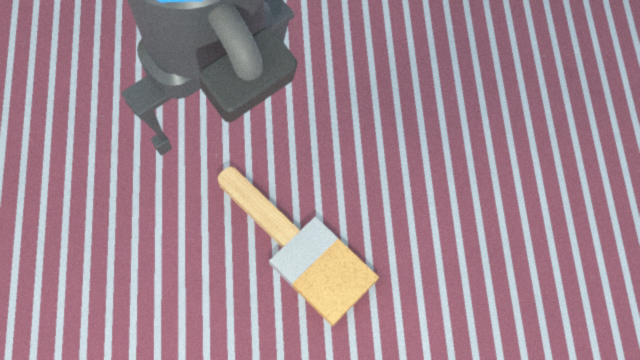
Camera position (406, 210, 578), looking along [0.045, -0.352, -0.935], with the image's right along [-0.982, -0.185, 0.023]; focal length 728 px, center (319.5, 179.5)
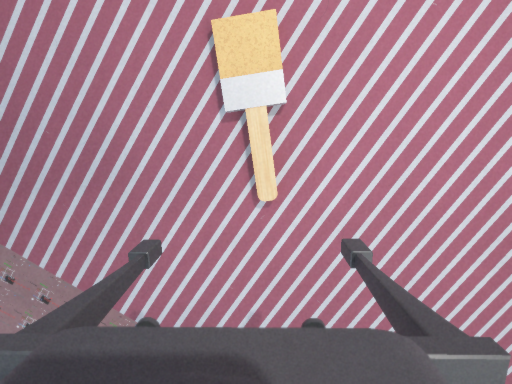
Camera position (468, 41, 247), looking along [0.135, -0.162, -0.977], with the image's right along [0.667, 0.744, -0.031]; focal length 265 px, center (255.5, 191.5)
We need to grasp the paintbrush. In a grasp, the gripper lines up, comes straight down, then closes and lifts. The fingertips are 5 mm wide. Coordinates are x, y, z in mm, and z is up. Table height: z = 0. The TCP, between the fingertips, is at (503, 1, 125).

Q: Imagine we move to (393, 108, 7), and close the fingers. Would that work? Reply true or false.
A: false
